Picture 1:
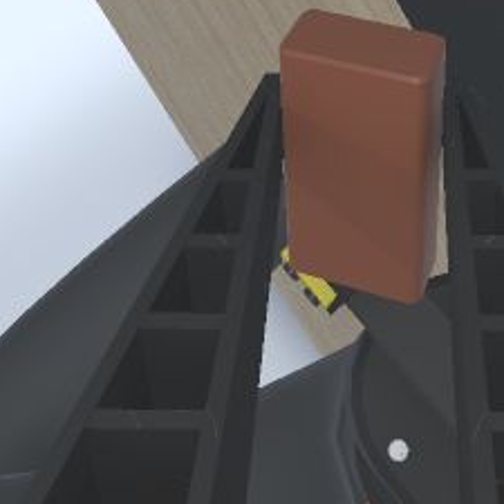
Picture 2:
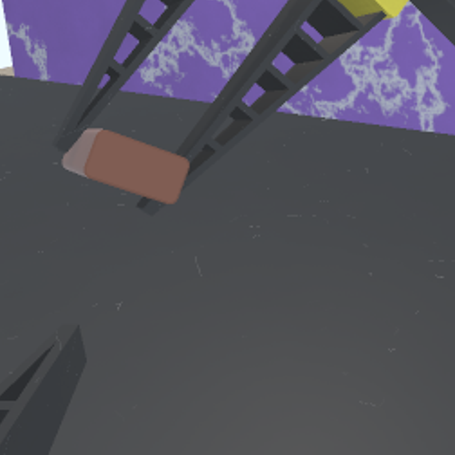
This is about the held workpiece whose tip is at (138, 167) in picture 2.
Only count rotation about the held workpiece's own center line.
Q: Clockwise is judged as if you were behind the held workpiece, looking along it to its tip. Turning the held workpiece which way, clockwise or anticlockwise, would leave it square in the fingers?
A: Anticlockwise

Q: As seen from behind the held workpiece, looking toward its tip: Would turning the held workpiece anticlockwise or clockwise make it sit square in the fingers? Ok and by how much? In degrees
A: Anticlockwise, 18 deg

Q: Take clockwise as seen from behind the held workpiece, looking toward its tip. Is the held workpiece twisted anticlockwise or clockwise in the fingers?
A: Clockwise

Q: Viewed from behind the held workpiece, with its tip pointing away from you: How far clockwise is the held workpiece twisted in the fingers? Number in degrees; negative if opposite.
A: 18
